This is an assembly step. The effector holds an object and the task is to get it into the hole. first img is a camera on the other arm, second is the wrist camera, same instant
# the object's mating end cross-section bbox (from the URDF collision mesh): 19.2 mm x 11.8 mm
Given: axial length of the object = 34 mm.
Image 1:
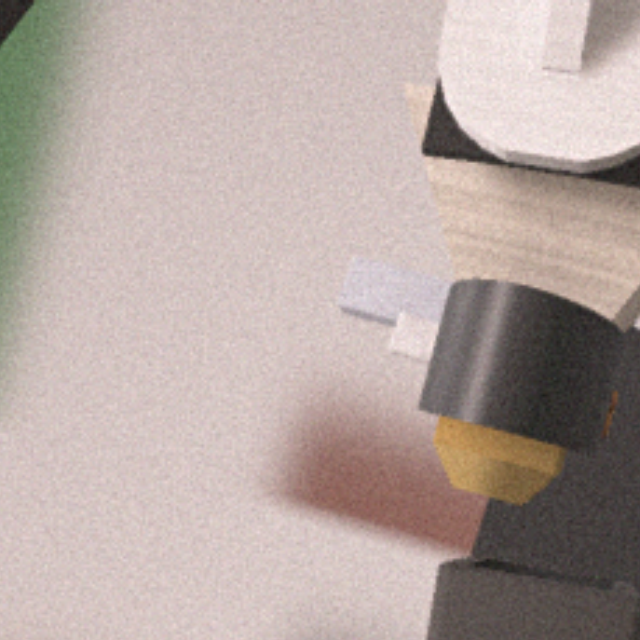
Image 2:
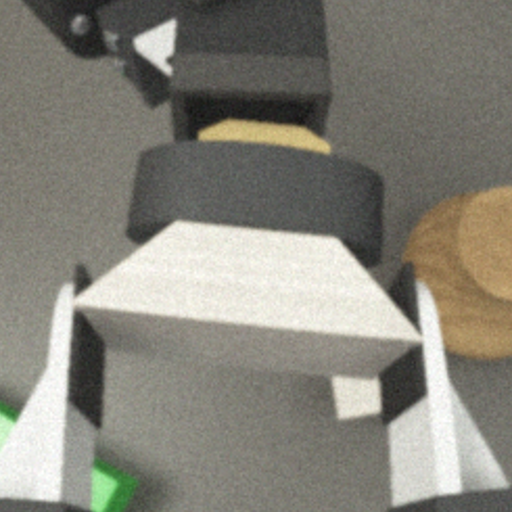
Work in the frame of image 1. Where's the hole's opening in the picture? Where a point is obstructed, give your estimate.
(548, 573)
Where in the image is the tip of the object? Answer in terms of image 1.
(493, 493)
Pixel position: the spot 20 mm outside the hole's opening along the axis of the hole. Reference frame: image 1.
(581, 381)
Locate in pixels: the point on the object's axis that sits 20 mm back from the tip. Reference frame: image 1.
(542, 310)
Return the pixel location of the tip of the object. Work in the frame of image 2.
(264, 135)
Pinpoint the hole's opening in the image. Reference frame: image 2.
(248, 125)
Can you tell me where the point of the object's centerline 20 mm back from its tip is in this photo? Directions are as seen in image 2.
(253, 254)
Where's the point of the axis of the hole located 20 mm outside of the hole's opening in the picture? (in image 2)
(247, 228)
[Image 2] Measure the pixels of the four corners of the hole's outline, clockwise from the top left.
(183, 97), (317, 101), (307, 151), (186, 147)
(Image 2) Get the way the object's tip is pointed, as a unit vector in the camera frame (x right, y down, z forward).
[0.12, -0.93, 0.35]
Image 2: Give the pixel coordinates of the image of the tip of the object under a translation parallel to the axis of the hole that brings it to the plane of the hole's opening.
(264, 99)
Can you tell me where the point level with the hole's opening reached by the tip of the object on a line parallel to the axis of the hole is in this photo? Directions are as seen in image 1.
(481, 560)
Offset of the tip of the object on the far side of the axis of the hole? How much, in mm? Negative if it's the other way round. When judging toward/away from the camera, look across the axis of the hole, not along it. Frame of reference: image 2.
-7.0
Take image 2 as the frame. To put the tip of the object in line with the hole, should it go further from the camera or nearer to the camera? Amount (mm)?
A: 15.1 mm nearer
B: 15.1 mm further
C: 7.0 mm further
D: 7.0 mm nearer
C
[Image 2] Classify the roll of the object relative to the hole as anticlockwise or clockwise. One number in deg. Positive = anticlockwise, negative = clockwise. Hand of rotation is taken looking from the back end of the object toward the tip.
0
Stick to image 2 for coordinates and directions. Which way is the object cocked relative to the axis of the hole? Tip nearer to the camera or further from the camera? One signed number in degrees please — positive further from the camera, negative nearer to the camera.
-5
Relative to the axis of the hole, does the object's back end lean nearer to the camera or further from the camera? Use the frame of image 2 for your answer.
further
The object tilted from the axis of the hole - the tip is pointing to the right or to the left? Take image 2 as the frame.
right
